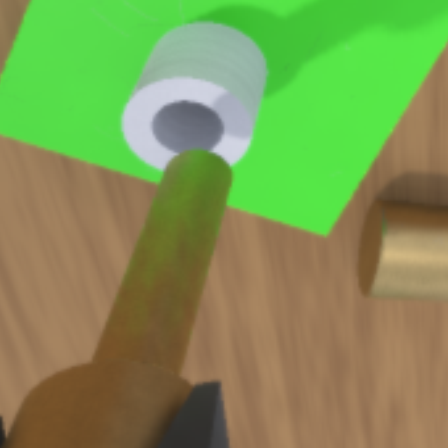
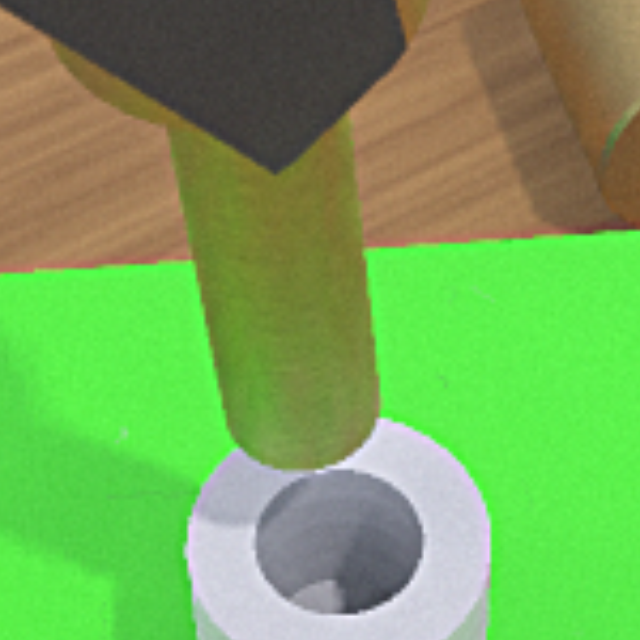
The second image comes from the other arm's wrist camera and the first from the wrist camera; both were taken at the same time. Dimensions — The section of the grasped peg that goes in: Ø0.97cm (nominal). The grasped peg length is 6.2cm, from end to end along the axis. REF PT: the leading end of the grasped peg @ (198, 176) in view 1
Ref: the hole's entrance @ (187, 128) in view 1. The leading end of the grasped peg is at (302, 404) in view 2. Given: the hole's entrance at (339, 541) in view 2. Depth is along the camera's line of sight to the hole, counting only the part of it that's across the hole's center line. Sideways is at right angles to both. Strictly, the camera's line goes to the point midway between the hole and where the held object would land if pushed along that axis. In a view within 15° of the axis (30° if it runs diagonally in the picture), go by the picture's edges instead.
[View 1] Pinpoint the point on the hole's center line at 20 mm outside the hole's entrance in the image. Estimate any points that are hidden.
(153, 225)
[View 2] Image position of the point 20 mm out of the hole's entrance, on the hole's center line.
(332, 365)
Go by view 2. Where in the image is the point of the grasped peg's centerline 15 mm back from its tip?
(280, 262)
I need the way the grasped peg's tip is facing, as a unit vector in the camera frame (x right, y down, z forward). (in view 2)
[0.05, 0.53, 0.85]
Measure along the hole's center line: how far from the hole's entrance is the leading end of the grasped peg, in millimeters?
10.8 mm
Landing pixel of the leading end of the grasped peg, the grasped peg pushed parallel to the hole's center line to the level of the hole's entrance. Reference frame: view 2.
(307, 496)
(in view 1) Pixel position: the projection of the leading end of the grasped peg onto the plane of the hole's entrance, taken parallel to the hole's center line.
(214, 127)
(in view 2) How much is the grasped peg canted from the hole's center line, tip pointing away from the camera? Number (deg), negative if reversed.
1
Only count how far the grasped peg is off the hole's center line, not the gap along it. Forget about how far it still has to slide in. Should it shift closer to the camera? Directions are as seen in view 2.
Yes
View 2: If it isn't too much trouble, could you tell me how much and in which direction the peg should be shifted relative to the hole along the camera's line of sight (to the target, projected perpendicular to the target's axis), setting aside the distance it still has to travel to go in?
3.5 mm toward the camera
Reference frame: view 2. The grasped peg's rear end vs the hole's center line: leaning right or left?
Left
